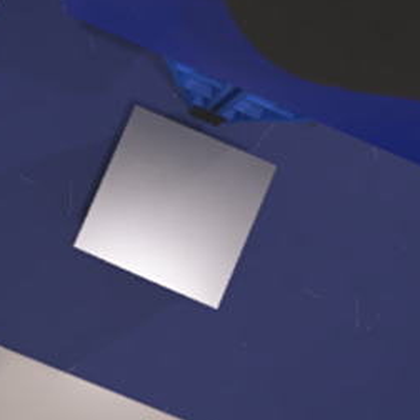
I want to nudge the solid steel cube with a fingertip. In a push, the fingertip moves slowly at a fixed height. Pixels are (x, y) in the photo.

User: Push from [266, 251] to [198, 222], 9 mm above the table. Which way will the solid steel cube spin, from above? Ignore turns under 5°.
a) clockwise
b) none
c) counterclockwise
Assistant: b

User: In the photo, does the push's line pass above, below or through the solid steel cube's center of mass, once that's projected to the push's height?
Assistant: Through it

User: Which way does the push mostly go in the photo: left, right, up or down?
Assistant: left
